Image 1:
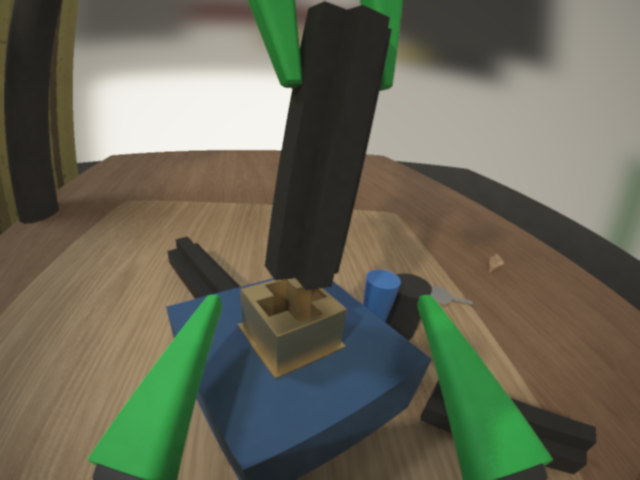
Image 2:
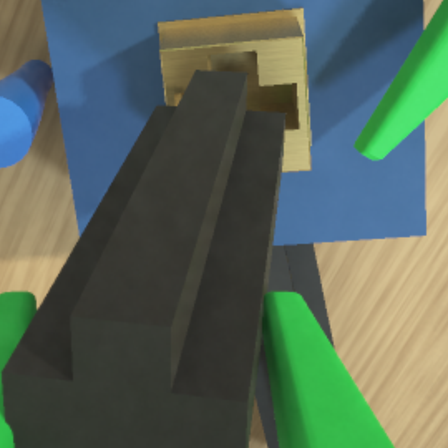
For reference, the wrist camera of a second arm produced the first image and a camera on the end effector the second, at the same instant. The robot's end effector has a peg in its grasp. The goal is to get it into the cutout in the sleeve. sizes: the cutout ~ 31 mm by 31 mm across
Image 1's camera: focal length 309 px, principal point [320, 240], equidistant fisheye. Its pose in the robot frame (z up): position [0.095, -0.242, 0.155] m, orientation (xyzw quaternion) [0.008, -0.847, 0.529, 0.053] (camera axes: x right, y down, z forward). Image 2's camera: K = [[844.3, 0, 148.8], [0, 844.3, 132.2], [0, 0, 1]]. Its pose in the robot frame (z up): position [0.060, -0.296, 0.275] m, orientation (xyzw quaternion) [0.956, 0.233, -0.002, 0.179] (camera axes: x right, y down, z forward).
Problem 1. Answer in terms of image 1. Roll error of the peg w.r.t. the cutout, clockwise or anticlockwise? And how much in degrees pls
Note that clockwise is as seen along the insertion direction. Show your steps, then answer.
Across its leading end, its midline runs from [269, 273] to [331, 267]
Matched to the cutout, that would run from [271, 275] to [329, 265]
So it's rolled about 7° clockwise
Answer: clockwise, 7°
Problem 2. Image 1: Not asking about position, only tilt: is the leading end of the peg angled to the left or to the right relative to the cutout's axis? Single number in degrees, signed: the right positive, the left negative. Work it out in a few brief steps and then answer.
Leading end at [302, 269]
50 mm back along its center line: [323, 156]
If it were straight, that would be at [312, 156]
The difference has a component of 11.6 px to the right
At about 2.62 px/mm, that's 11.6 / 2.62 = 4.4 mm
Its back end leans asin(4.4 / 50) = 5° that way, so its leading end points to the left
Answer: -5
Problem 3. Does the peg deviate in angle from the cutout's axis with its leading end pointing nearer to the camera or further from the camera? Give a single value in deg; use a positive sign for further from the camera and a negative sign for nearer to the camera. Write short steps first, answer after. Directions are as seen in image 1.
If it were straight, the peg would be seen about 58° from end-on
It's seen about 62° from end-on
Its back end leans 62 - 58 = 4° further from the camera, so its leading end points nearer to the camera
Answer: -4
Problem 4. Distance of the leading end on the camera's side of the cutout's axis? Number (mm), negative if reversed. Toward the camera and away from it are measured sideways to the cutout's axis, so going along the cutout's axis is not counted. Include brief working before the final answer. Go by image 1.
Image 1: leading end at [302, 269], cutout at [292, 299]
Image 2: leading end at [219, 132], cutout at [236, 111]
Let g be the gap along the axis, d the offset away from image 1's camera, and s the offset to the right in image 1
s ≈ 3.4 mm
In image 1 it looks 13.0 mm out along the axis: 0.8 g + 0.6 d - 0.01 s = 13.0
In image 2 it looks 5.0 mm out along the axis: 0.32 g + 0.81 d - 0.49 s = 5.0
Solving: g = 14.4 mm, d = 2.5 mm
Answer: -2.5
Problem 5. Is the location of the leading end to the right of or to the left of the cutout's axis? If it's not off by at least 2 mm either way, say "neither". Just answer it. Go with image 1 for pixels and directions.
right
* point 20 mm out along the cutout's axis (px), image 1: [294, 261]
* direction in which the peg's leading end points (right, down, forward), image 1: [-0.18, 0.91, 0.38]
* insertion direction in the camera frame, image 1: [-0.10, 0.89, 0.44]
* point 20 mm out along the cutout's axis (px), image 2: [237, 138]
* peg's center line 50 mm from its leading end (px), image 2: [189, 225]
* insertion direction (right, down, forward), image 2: [0.09, -0.34, 0.94]
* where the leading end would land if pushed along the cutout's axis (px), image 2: [220, 113]
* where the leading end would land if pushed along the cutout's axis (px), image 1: [299, 296]
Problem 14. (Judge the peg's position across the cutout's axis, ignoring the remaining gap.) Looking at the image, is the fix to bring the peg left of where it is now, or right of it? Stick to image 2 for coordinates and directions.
The fix is to bring it right.
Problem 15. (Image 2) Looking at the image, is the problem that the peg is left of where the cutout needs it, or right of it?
It's left of it.
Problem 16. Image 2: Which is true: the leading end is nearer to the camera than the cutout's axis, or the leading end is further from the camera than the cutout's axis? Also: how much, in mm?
further, 0.5 mm
